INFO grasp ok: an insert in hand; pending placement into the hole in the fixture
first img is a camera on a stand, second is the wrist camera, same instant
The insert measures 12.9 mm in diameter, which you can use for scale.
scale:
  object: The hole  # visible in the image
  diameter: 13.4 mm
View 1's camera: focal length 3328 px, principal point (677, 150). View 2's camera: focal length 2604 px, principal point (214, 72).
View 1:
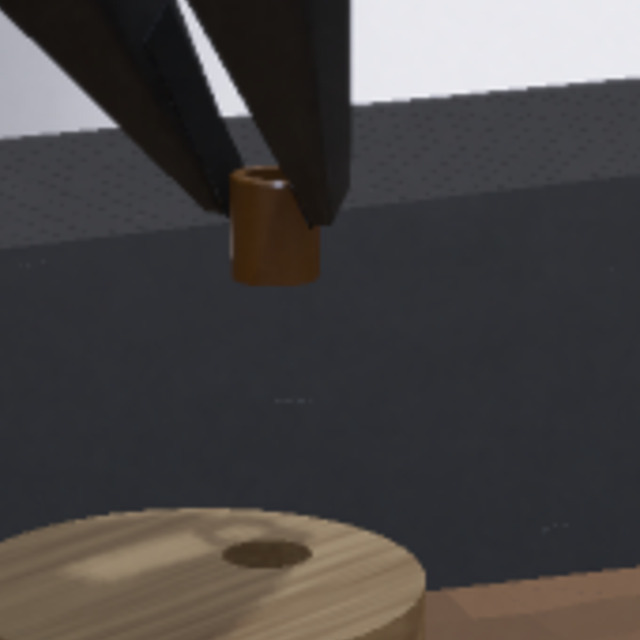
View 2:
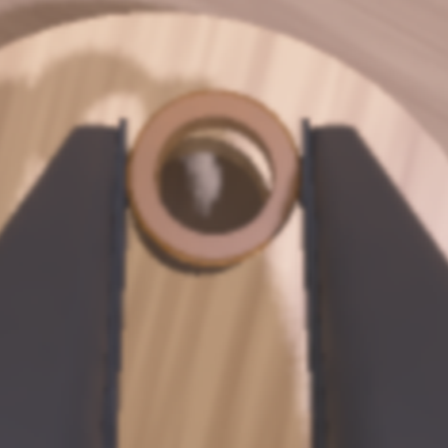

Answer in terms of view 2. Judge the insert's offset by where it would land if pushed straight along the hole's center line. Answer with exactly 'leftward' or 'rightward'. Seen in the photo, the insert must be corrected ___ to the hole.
leftward
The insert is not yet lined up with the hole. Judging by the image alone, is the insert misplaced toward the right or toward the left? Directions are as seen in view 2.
Toward the right
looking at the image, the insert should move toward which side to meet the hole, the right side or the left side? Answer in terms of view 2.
the left side
